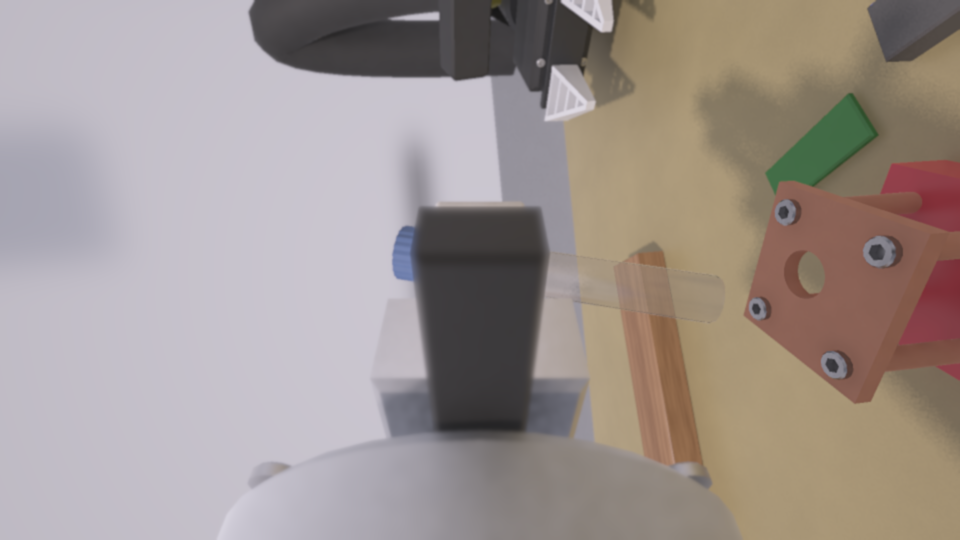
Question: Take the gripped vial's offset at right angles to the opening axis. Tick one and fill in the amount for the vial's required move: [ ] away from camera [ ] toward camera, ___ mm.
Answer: Away from camera, 4.5 mm
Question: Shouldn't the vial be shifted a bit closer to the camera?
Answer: No
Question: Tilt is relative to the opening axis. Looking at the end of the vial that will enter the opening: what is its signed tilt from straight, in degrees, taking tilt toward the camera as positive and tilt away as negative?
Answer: 14°
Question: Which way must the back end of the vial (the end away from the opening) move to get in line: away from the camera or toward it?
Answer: Toward it
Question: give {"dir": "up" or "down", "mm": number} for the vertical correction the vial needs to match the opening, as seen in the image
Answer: {"dir": "up", "mm": 3.6}
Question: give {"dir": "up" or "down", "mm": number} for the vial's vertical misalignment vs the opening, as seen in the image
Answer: {"dir": "down", "mm": 3.6}
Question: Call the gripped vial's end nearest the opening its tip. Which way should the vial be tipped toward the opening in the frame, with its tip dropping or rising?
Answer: rising
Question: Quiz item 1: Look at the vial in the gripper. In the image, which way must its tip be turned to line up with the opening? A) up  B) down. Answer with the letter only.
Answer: A
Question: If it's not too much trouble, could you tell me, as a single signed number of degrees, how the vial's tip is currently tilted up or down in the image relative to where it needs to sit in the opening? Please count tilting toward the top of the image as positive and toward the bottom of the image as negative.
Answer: -15°
